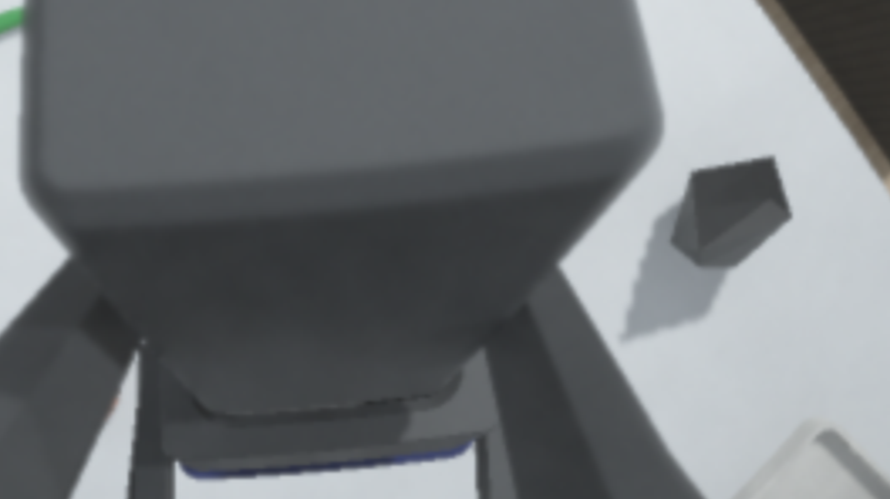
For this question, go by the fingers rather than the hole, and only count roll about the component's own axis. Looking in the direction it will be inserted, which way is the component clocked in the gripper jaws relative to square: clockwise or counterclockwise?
Counterclockwise
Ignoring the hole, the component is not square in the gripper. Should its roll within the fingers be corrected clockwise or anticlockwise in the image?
Clockwise
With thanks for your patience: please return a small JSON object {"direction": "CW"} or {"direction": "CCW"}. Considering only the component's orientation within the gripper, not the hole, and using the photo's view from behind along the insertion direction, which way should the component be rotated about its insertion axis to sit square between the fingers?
{"direction": "CW"}
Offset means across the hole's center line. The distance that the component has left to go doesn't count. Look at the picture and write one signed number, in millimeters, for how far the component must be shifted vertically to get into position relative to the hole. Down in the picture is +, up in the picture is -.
-2 mm
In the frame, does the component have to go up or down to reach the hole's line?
It has to go up in the frame.
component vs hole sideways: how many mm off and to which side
1 mm, left
